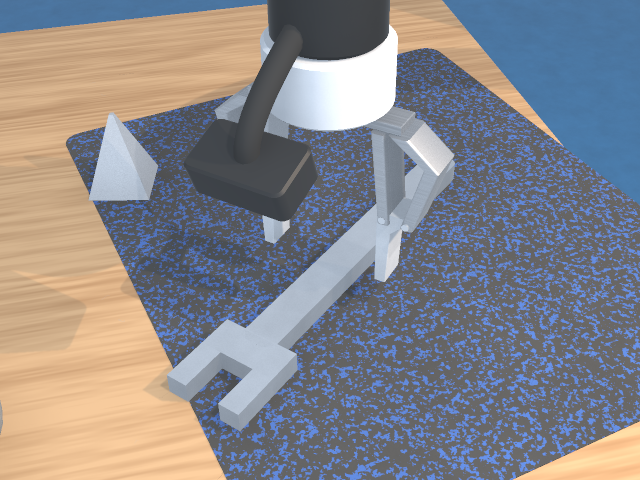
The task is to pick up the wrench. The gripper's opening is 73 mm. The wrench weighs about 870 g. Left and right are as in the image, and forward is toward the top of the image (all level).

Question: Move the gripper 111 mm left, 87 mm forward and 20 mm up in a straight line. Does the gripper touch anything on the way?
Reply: No.
